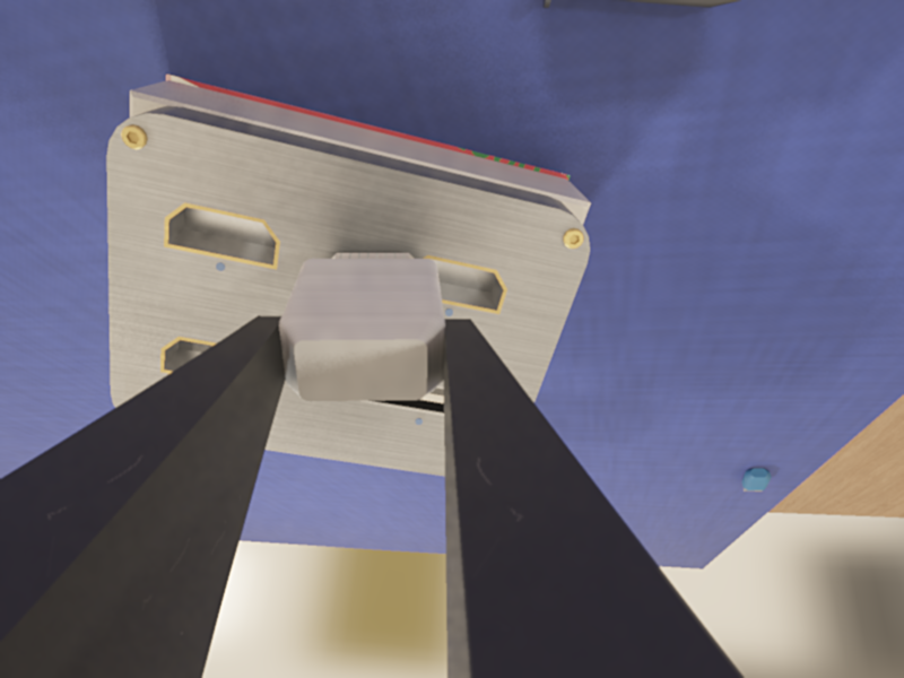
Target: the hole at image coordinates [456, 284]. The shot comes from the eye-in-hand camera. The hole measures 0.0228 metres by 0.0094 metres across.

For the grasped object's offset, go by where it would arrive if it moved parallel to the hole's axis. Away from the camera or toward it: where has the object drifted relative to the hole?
Toward it
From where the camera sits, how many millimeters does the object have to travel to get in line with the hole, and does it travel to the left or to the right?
19 mm, to the right
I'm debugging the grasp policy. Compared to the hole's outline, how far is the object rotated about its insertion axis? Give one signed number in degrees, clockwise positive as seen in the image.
-13°
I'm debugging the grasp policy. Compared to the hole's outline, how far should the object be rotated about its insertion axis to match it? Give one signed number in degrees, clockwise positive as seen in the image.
13°
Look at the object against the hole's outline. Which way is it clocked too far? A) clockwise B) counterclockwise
B
